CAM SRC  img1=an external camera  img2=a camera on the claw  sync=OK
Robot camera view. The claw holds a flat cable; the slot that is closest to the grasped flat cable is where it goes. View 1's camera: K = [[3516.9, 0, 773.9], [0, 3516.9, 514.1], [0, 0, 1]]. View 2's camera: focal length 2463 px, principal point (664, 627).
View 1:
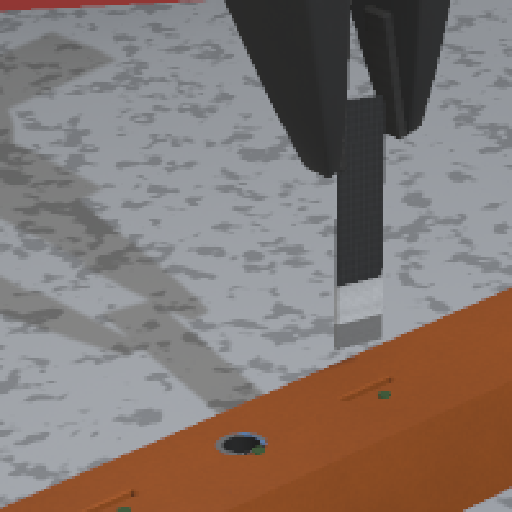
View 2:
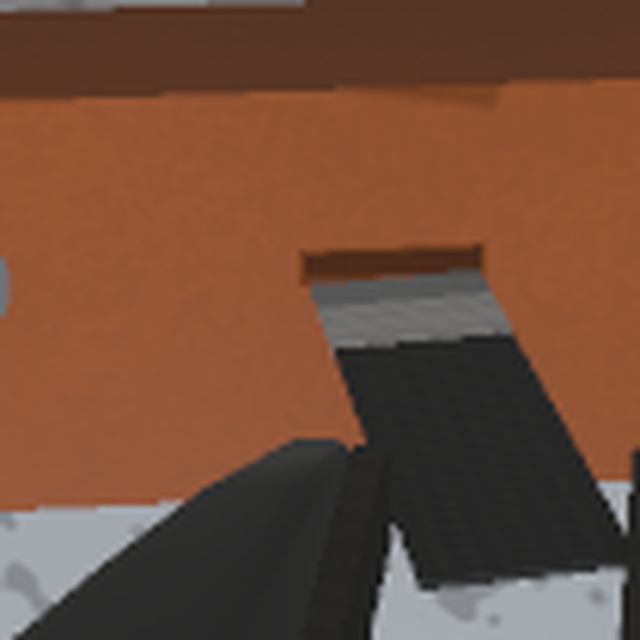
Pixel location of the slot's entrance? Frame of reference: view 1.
(367, 388)
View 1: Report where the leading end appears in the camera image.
(358, 343)
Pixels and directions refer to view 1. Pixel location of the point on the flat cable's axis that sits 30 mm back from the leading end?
(360, 154)
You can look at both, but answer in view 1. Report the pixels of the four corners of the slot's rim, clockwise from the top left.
(338, 397), (387, 376), (394, 379), (346, 400)
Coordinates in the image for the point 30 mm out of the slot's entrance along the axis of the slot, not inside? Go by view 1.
(356, 209)
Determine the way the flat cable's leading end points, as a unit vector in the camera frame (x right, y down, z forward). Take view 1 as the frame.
[-0.05, 0.94, 0.34]
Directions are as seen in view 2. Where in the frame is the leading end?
(396, 283)
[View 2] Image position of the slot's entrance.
(393, 263)
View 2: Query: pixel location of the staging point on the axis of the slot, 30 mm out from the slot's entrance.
(400, 493)
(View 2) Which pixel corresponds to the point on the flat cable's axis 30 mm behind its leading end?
(493, 494)
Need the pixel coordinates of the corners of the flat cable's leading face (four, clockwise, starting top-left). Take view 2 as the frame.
(311, 284), (479, 270), (480, 281), (312, 296)
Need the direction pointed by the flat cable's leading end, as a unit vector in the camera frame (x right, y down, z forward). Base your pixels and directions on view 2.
[-0.24, -0.43, 0.87]
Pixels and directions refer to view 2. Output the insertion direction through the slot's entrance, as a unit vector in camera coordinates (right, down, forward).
[-0.11, -0.49, 0.86]
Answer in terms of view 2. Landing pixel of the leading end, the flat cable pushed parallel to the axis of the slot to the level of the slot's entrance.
(394, 237)
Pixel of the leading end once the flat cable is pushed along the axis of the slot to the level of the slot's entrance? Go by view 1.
(360, 385)
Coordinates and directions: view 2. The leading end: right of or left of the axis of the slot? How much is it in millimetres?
right, 0.1 mm
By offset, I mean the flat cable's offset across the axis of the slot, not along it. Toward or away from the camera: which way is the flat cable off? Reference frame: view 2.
Toward the camera
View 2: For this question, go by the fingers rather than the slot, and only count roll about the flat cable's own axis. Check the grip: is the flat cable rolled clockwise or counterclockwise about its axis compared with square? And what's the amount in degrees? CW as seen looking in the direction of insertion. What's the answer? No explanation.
counterclockwise, 1°
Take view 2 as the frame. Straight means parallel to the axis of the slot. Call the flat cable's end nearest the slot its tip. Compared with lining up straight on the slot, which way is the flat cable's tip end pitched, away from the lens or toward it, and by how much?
Away from the lens, 3°
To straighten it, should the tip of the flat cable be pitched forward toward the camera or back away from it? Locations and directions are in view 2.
The tip should be pitched forward toward the camera.
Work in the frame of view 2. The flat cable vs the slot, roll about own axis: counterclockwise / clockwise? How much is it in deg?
0°
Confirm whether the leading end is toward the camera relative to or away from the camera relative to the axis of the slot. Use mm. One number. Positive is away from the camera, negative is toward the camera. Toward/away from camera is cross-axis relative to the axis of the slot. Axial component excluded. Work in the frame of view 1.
1.3
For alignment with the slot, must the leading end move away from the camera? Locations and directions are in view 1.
no
